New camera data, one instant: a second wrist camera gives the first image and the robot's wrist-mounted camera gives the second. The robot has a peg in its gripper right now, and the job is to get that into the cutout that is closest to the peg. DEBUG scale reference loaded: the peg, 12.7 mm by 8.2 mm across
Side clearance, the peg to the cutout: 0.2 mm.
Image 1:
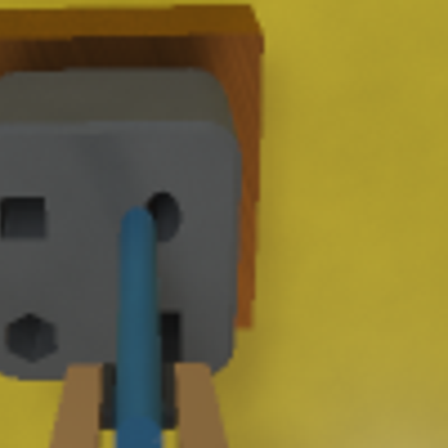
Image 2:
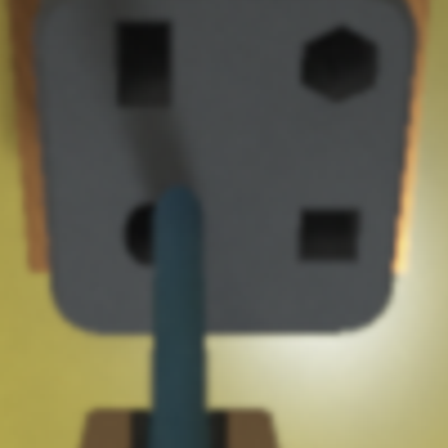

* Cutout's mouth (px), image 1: (162, 217)
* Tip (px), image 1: (137, 232)
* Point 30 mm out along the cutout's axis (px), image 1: (165, 284)
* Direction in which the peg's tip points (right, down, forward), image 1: [0.07, -0.37, 0.93]
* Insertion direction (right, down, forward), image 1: [0.07, -0.37, 0.93]
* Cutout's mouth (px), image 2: (147, 235)
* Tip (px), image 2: (179, 217)
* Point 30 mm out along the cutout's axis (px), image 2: (143, 334)
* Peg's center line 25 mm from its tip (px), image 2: (179, 297)
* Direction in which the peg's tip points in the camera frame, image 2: [0.00, -0.64, 0.77]
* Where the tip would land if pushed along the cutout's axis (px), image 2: (179, 217)
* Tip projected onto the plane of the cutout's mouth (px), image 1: (137, 232)
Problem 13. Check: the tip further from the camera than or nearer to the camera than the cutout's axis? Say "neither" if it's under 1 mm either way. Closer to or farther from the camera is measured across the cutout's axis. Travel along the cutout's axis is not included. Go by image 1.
Further
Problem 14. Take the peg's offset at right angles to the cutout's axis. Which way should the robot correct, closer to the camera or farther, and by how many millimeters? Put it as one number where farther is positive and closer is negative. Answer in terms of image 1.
-3 mm
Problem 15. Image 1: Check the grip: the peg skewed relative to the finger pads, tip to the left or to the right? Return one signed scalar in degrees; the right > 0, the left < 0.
0
